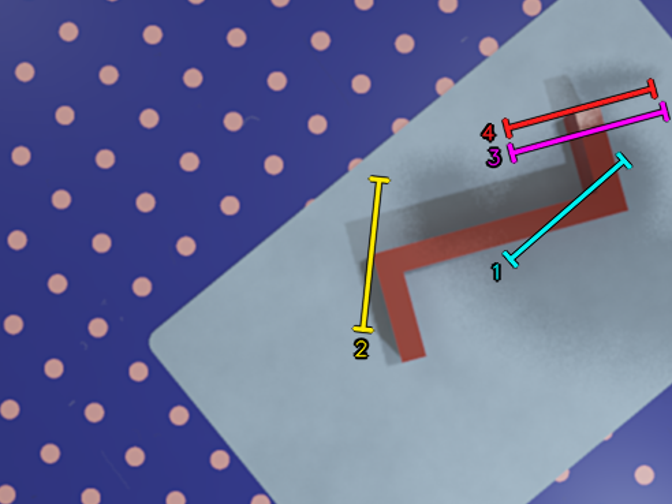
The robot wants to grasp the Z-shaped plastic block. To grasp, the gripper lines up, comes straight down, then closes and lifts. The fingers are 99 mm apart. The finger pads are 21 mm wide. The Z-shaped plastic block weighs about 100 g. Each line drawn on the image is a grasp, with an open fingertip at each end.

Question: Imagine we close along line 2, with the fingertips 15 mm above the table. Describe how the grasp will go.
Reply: It slips out as the fingers close.
